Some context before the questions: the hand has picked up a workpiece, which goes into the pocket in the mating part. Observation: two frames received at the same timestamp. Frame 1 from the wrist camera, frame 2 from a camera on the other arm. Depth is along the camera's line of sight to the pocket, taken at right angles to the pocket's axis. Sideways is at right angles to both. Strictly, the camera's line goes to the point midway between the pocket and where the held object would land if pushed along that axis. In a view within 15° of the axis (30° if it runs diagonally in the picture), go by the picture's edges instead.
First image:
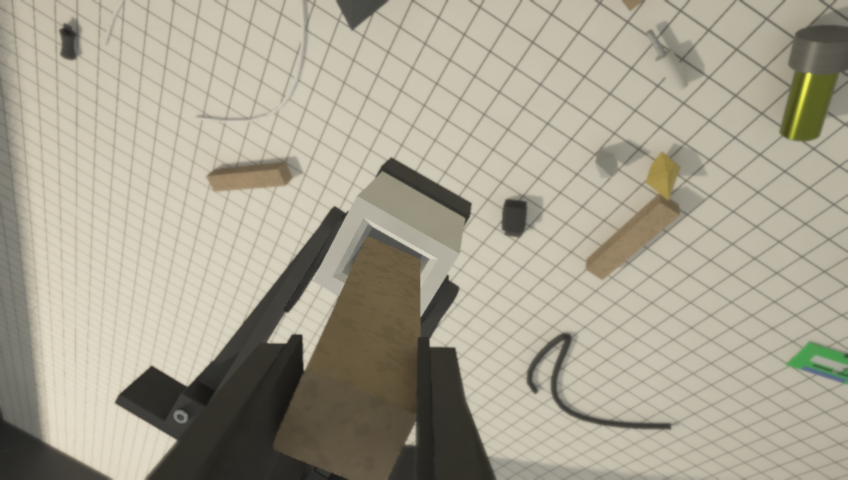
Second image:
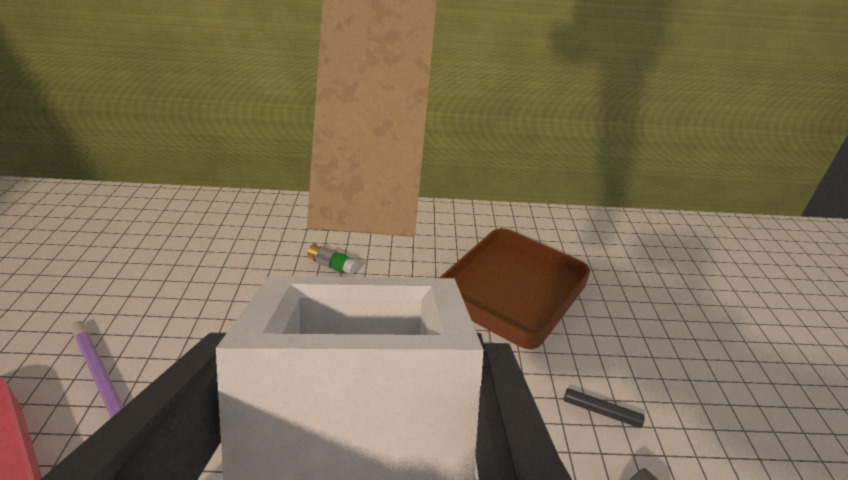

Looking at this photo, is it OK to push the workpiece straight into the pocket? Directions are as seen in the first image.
No. Swing the workpiece's rear end 4 degrees left and 7 degrees away from the camera, pivoting on its tip. Twist it 4 degrees clockwise, as seen from its rear end. Move the workpiece 5.2 mm away from the camera. Then push it straight in.
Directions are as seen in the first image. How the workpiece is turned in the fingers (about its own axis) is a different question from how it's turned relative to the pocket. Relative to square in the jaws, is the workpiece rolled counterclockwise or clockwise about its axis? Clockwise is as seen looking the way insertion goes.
clockwise
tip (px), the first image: (384, 268)
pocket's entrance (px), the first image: (384, 267)
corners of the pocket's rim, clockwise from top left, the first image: (366, 225), (429, 261), (401, 308), (340, 274)
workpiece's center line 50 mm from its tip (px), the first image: (367, 335)
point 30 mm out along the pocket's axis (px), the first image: (363, 307)
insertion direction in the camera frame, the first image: [0.11, -0.30, 0.95]
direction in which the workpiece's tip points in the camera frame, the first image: [0.00, -0.23, 0.97]
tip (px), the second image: (360, 229)
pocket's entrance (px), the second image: (358, 306)
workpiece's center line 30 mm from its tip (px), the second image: (374, 52)
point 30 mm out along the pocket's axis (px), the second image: (360, 125)
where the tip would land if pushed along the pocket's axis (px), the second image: (359, 296)
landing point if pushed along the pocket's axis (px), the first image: (391, 254)
